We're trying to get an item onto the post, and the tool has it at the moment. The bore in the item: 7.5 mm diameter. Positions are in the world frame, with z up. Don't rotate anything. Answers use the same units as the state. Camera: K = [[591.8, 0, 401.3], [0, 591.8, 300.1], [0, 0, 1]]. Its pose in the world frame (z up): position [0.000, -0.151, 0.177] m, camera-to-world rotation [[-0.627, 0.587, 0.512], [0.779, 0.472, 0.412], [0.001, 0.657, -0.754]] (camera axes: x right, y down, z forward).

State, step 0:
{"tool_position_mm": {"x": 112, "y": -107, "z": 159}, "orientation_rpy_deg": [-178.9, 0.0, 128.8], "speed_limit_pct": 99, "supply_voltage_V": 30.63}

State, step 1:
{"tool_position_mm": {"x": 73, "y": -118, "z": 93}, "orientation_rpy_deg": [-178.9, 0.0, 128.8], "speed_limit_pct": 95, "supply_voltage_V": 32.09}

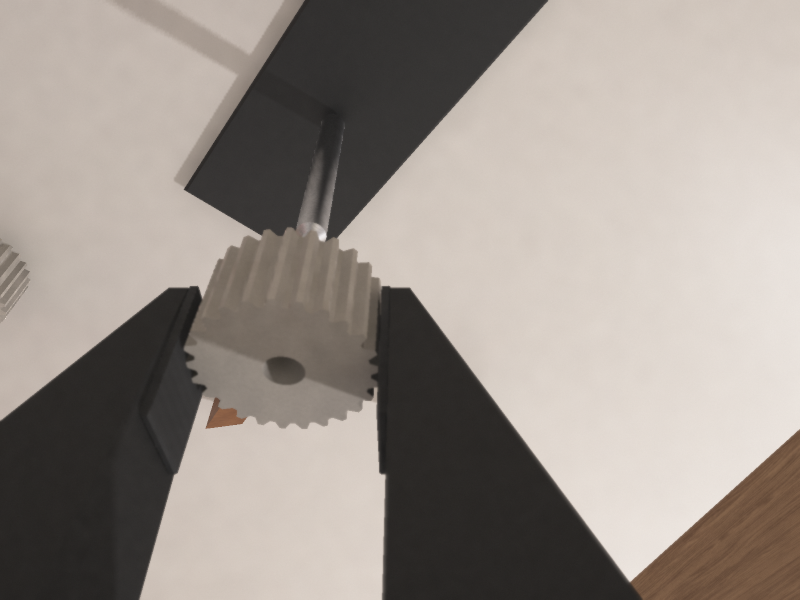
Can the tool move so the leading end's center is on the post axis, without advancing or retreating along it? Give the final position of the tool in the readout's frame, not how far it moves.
{"x": 75, "y": -117, "z": 93}
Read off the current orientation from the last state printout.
[-178.9, 0.0, 128.8]
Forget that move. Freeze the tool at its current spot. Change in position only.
{"x": 0, "y": 0, "z": 0}
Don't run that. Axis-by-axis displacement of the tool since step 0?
{"x": -39, "y": -11, "z": -66}
